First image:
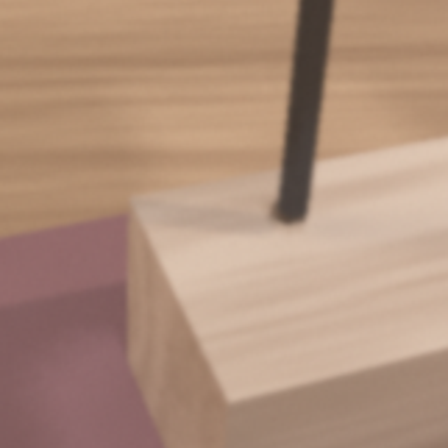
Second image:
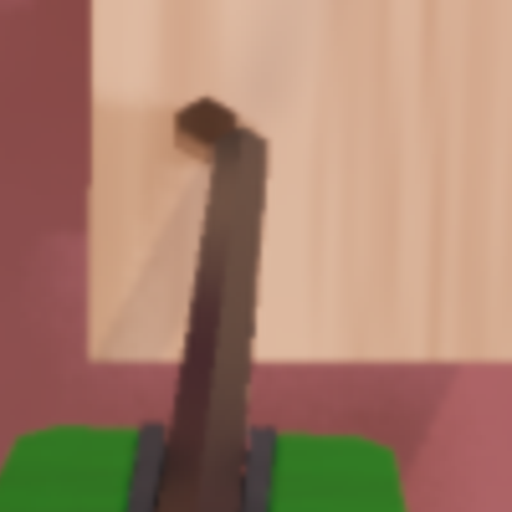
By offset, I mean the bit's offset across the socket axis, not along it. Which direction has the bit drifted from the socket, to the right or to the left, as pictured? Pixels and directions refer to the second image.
It has drifted to the right.
